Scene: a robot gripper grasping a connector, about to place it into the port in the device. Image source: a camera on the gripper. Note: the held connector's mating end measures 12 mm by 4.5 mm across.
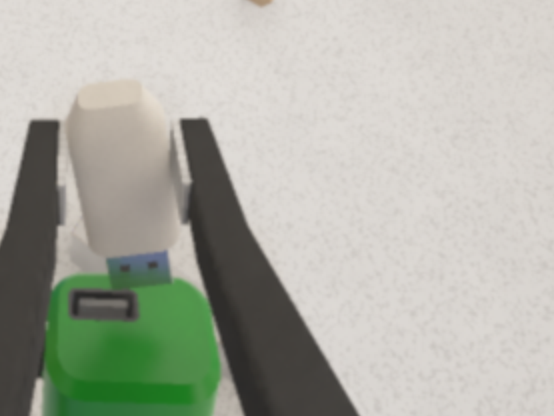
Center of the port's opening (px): [103, 304]
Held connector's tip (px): [141, 277]
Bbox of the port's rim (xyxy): [72, 291, 135, 317]
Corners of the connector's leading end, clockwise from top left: [110, 270], [170, 263], [173, 284], [111, 291]
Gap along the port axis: 9.2 mm
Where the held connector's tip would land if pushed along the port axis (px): [137, 310]
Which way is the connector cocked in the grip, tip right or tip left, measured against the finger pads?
Right
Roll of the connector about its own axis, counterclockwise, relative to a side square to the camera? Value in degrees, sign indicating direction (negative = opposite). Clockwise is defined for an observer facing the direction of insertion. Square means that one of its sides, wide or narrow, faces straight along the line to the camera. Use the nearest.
-4
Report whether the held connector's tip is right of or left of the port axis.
Right
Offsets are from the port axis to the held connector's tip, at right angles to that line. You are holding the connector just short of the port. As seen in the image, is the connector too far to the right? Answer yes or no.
Yes
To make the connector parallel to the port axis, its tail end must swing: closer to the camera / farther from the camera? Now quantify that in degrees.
Farther, 2°
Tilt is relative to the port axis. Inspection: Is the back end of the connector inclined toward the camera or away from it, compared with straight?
The back end is inclined 2° toward the camera.
